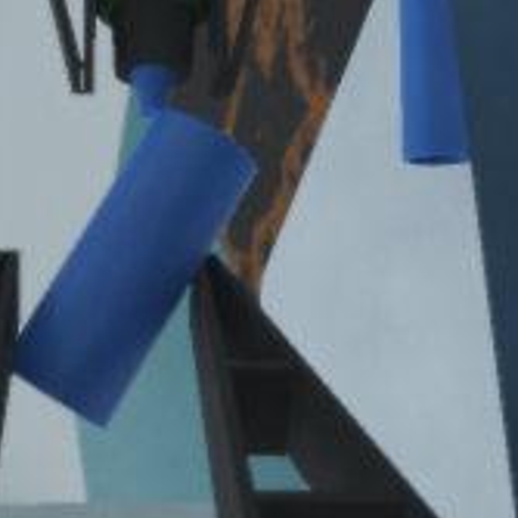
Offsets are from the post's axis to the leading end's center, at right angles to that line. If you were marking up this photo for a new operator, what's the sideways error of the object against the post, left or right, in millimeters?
Right, 7.7 mm

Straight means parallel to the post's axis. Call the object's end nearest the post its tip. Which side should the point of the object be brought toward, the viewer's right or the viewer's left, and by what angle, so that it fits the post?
The viewer's left, 30.9°

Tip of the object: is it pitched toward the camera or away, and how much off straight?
Toward, 3.7°

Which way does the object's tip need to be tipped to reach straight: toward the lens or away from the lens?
Away from the lens, by 3.7°.

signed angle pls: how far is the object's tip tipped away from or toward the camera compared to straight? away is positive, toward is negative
-3.7°
